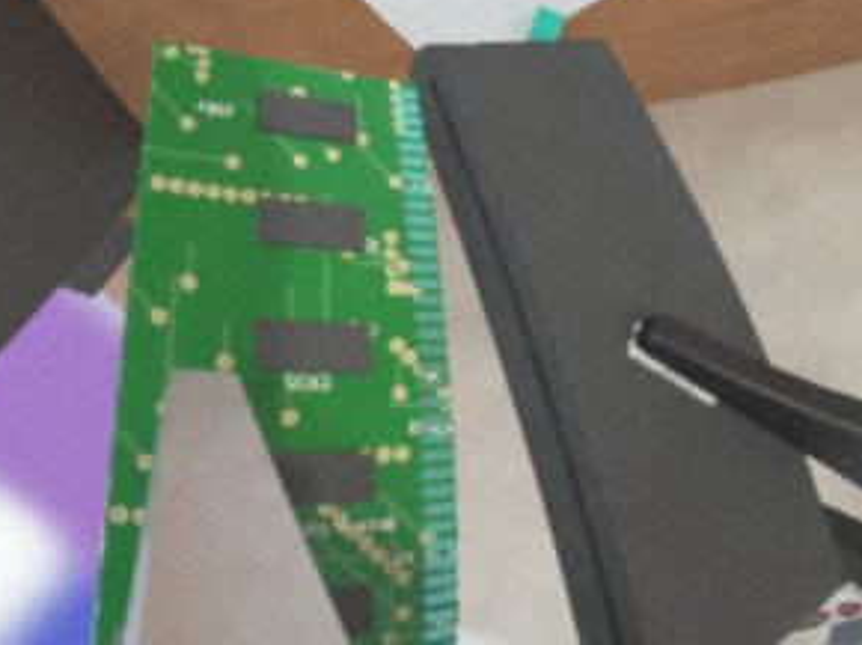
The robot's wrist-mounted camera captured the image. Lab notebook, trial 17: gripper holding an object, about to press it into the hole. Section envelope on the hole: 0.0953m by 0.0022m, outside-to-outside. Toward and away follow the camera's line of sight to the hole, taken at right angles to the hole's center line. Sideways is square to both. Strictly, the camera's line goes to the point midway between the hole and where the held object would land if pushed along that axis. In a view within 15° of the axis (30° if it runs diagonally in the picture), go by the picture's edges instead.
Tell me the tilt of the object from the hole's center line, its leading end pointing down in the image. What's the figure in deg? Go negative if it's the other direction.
9.6
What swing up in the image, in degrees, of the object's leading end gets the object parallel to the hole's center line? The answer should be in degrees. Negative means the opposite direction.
9.6
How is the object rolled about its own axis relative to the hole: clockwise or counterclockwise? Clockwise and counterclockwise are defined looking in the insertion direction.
clockwise
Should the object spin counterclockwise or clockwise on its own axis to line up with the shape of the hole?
counterclockwise
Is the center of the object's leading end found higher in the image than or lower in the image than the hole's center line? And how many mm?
6.1 mm lower
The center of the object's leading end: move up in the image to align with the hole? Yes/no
yes
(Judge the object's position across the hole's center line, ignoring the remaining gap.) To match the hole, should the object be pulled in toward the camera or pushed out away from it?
Pushed out
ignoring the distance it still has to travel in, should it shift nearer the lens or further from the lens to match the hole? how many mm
further from the lens, 5.3 mm
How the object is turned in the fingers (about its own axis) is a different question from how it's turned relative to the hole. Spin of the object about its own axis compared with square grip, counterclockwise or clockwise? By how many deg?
26.1 degrees clockwise
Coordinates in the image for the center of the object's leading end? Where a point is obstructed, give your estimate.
(451, 449)
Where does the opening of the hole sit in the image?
(539, 372)
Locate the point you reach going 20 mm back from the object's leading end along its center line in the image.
(270, 454)
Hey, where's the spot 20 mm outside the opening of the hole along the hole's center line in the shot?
(397, 408)
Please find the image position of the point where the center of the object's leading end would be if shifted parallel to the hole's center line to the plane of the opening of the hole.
(575, 409)
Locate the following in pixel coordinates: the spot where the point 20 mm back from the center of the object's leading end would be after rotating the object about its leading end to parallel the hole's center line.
(268, 486)
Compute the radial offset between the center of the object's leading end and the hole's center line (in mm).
8.1
